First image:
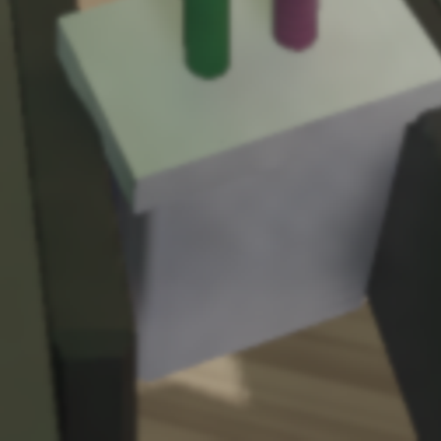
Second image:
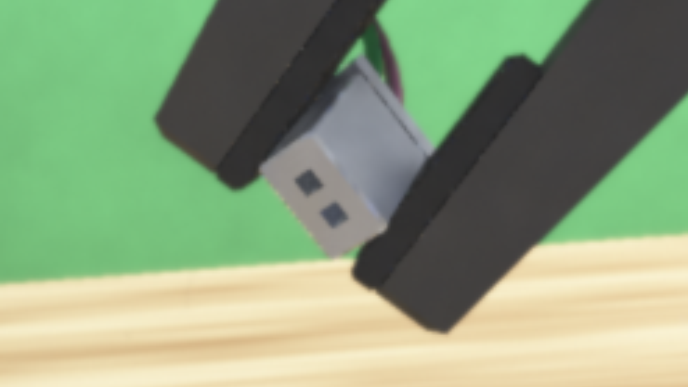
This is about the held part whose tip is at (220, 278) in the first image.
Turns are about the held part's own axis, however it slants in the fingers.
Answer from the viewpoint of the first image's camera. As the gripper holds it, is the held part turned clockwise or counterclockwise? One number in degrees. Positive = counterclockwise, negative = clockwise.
+18

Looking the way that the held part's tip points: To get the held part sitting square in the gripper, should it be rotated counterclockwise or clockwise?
Clockwise

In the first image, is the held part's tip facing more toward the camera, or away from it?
Away
